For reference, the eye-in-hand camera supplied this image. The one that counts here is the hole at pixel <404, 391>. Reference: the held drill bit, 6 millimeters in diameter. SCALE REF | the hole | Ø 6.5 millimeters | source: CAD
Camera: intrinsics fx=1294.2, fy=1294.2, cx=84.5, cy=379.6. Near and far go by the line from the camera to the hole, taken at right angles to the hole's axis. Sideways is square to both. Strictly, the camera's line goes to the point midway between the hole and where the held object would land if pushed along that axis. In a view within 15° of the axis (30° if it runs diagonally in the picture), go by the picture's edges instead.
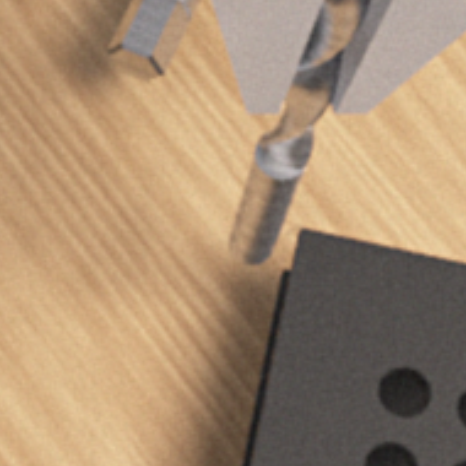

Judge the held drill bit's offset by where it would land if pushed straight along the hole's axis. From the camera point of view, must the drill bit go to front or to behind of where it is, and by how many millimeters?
To front, 6.3 mm
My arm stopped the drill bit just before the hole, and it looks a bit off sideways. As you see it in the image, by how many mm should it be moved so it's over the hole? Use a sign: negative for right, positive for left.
-26.1 mm
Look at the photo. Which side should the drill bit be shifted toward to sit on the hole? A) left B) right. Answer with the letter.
B
